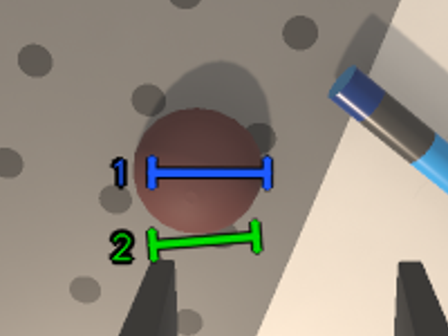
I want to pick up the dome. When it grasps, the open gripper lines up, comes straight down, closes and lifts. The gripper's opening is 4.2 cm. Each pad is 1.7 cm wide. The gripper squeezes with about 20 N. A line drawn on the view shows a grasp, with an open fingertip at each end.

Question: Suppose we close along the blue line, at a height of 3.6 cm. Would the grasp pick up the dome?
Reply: No.
